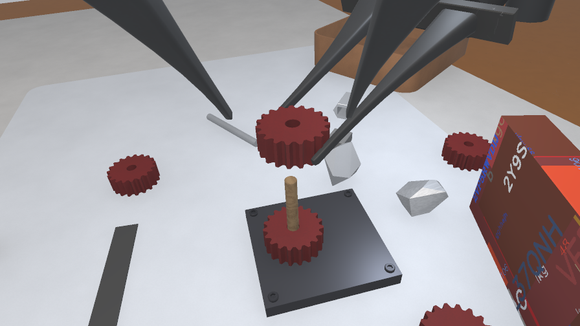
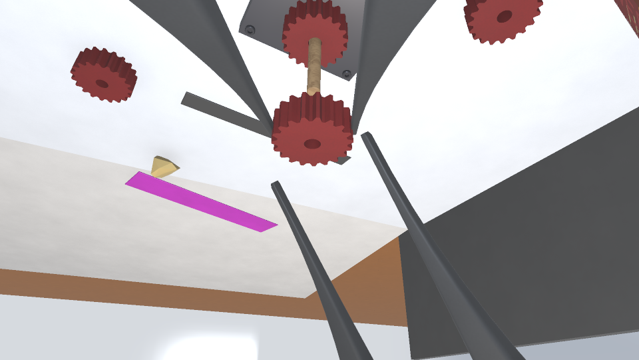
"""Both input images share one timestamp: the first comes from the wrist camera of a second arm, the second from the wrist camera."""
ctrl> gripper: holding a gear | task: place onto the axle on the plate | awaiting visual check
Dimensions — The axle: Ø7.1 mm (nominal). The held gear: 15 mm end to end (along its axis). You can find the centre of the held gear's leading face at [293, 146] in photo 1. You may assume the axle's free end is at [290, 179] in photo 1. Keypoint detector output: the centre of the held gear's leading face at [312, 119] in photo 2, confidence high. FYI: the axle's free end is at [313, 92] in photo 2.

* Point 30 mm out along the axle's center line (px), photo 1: [288, 134]
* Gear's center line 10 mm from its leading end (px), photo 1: [292, 131]
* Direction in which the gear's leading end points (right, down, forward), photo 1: [0.03, 0.79, 0.61]
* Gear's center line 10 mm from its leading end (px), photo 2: [312, 136]
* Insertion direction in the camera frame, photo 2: [0.01, -0.86, 0.51]
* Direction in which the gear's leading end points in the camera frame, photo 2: [0.00, -0.86, 0.51]
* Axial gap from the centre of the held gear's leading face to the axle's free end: 21 mm
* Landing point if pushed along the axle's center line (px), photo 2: [313, 88]
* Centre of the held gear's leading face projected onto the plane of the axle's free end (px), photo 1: [294, 176]

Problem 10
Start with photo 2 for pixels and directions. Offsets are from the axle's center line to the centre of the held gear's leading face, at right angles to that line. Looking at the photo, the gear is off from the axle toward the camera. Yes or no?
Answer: Yes

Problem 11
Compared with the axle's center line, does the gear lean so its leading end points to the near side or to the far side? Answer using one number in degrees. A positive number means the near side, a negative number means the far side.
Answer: 0.2
